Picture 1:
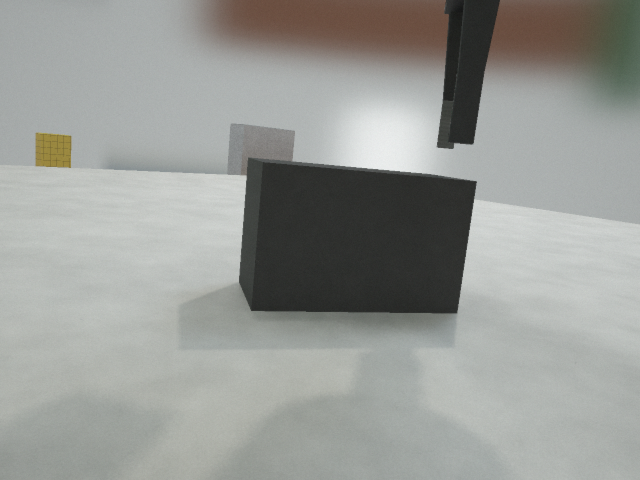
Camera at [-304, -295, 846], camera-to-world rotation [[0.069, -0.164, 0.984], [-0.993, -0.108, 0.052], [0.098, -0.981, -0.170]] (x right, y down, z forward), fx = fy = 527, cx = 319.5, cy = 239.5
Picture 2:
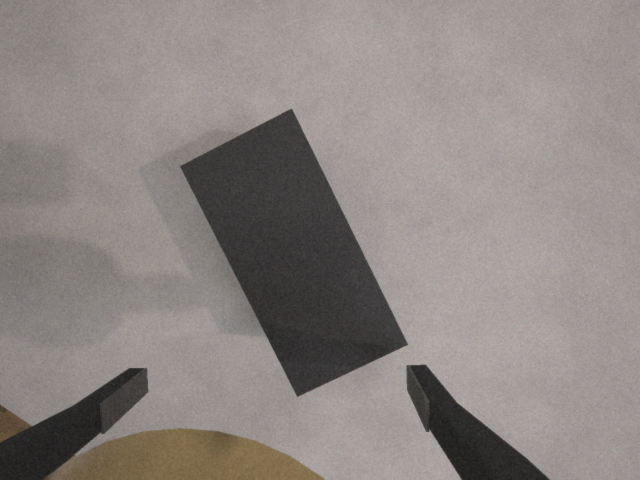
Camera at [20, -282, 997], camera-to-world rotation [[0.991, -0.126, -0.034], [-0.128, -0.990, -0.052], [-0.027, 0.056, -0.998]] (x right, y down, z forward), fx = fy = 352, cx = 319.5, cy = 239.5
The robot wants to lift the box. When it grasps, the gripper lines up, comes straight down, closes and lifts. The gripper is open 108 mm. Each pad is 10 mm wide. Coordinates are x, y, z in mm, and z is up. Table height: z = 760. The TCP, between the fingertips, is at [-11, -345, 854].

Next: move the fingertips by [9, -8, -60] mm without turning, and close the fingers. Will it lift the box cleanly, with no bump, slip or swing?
No
